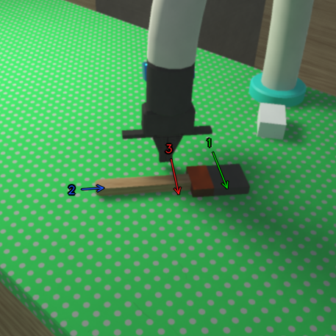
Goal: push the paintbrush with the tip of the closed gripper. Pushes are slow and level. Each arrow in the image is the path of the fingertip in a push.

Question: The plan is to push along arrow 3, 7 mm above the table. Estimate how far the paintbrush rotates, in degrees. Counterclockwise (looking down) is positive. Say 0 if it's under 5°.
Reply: 22
